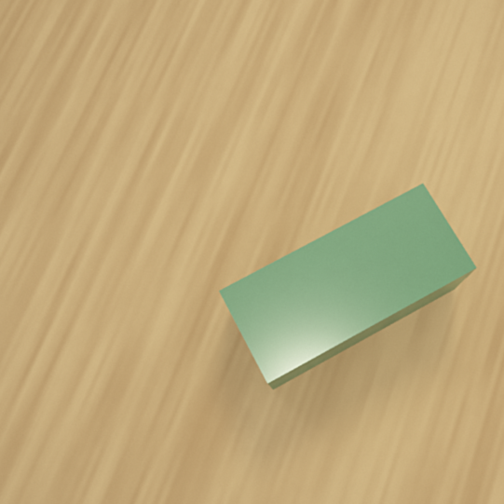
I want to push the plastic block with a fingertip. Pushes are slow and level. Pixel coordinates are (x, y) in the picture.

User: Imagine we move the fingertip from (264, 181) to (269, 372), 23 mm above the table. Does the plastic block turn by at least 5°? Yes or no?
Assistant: Yes
